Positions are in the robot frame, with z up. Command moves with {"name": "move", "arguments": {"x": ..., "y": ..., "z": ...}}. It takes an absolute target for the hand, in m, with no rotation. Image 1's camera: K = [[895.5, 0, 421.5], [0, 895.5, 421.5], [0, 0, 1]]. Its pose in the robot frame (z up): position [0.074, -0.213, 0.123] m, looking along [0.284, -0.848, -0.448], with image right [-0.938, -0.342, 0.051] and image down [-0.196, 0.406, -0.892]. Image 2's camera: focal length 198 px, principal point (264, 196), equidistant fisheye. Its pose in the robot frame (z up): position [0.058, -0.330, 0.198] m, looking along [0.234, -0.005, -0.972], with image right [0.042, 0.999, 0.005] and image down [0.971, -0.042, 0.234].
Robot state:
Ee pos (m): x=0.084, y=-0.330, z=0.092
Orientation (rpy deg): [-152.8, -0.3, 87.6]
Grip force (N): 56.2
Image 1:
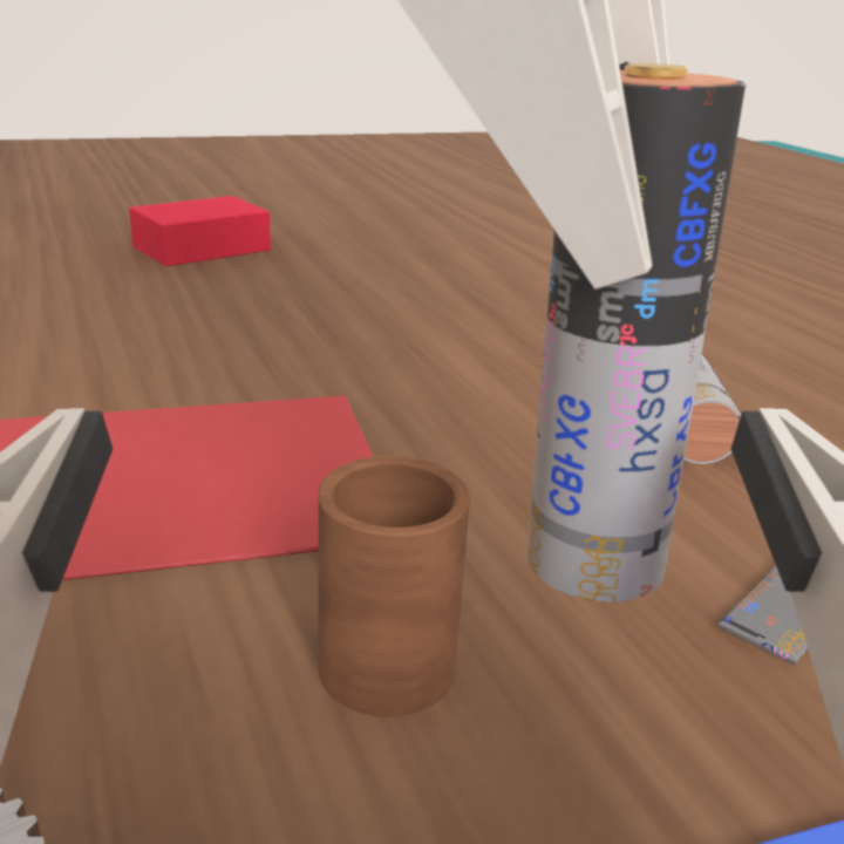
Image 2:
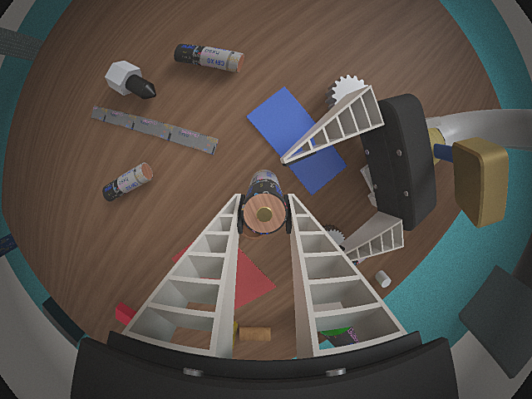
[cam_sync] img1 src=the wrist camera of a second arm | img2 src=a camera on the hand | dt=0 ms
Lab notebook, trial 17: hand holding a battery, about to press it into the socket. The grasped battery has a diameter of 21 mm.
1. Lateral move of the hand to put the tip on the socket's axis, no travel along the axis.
{"name": "move", "arguments": {"x": 0.121, "y": -0.341, "z": 0.092}}
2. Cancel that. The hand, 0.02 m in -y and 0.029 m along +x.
{"name": "move", "arguments": {"x": 0.113, "y": -0.350, "z": 0.092}}
